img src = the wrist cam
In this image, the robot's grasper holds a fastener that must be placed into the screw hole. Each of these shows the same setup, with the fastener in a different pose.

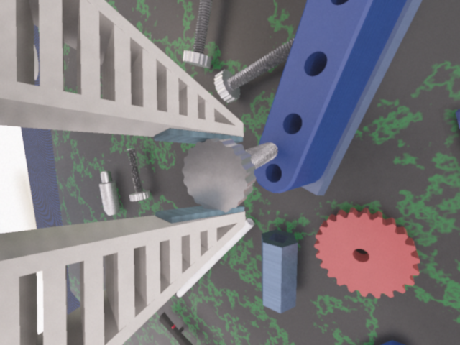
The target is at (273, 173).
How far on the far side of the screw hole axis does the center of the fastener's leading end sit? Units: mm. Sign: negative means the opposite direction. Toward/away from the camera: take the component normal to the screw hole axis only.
0.1
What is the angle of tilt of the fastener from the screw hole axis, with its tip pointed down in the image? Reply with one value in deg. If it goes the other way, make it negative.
-9

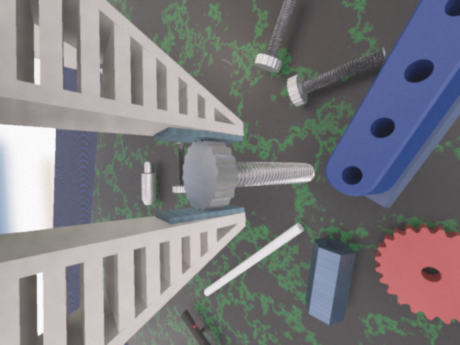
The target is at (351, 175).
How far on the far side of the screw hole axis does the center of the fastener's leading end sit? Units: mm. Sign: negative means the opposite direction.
8.8
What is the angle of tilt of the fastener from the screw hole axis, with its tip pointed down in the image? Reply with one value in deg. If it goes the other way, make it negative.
-4

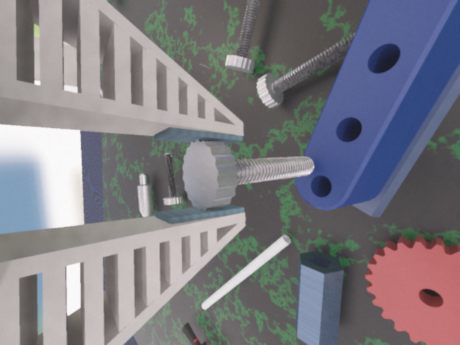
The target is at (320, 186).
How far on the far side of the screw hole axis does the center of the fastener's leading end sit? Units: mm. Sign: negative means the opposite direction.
4.7
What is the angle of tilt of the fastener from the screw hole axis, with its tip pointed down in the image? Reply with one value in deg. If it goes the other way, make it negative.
-3
